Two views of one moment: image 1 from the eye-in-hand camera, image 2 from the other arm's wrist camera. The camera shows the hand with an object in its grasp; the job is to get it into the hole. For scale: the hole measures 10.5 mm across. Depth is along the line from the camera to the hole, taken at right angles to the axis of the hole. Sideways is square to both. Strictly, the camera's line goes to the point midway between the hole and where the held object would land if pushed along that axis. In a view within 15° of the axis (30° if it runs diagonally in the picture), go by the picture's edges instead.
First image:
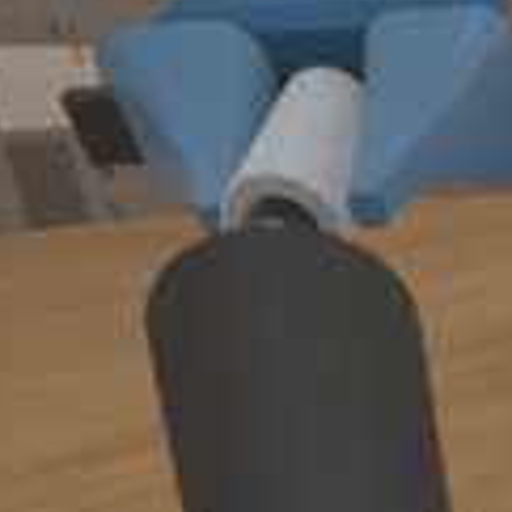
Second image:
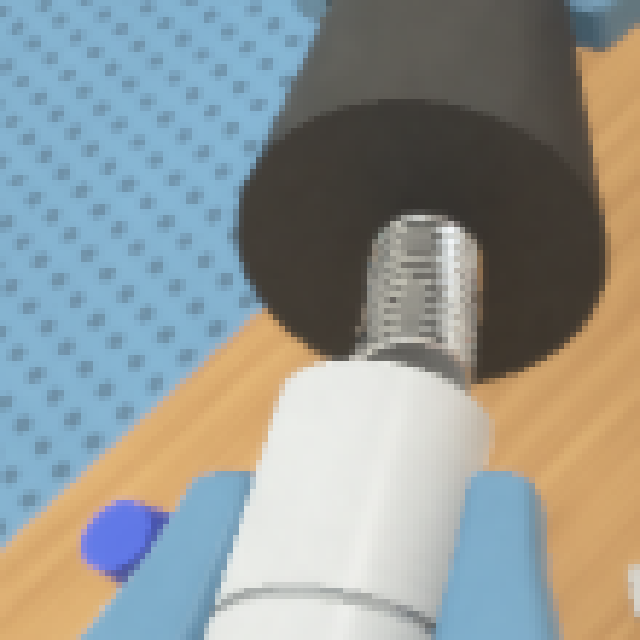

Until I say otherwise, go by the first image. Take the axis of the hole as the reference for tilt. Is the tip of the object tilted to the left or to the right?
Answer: The tip is tilted to the left.
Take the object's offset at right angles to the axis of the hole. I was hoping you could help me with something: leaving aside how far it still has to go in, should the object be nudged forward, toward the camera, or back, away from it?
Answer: forward
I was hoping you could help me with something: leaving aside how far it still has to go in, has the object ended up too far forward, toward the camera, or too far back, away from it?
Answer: back
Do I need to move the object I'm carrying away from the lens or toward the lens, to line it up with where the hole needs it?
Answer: I need to move it toward the lens.
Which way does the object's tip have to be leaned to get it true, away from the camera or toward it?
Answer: Away
